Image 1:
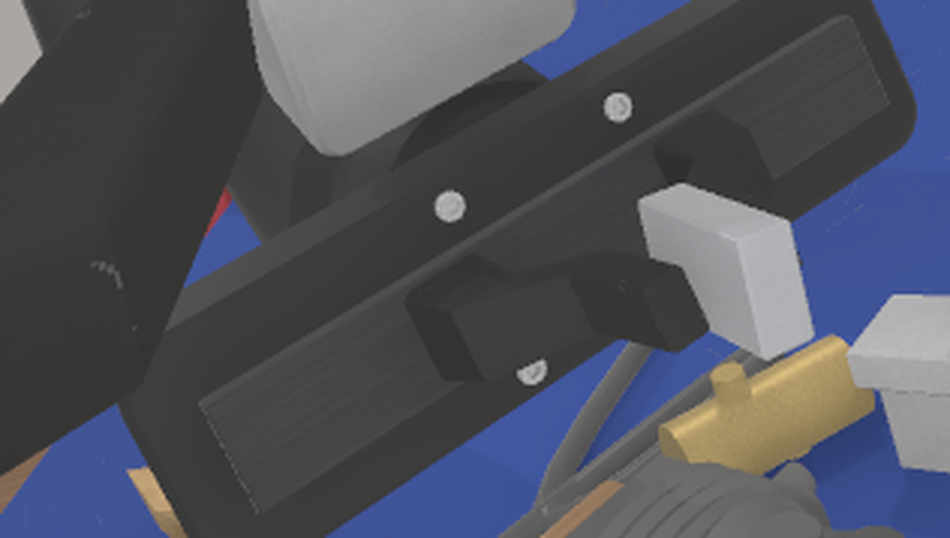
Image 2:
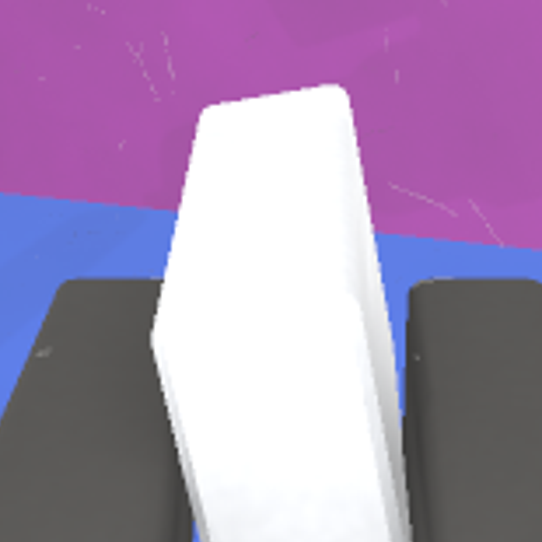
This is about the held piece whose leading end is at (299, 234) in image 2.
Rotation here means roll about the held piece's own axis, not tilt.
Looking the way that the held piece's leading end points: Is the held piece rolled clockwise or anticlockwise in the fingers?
Anticlockwise
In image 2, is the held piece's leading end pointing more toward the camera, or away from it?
Away
